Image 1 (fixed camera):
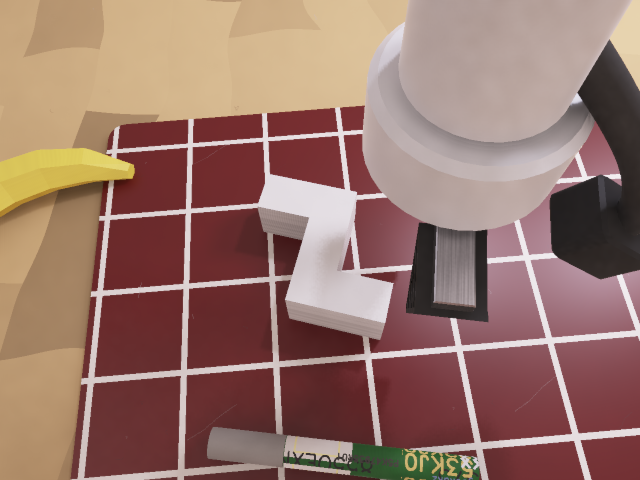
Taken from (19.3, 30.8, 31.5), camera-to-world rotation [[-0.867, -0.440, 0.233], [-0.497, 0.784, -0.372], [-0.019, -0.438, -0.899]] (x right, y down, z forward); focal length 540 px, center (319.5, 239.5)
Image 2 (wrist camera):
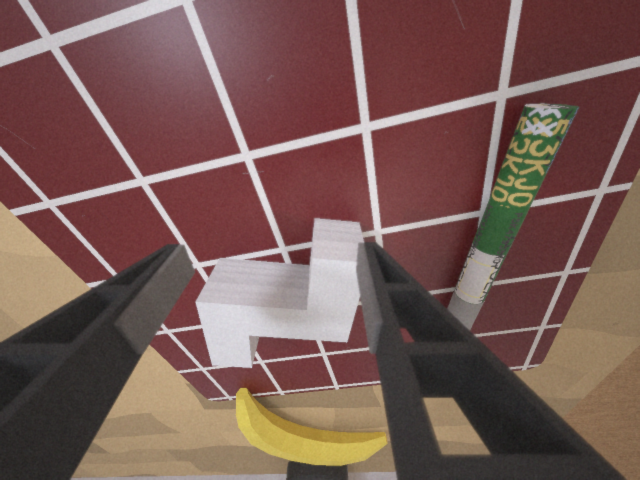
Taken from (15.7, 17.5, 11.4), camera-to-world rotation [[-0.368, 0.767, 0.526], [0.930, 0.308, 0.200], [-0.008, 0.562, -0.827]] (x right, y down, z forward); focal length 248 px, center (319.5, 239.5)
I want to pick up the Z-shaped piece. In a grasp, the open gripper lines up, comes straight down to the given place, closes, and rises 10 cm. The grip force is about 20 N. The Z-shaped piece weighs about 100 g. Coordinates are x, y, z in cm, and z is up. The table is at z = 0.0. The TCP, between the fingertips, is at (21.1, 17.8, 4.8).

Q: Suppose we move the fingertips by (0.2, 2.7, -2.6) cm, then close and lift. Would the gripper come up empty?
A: No
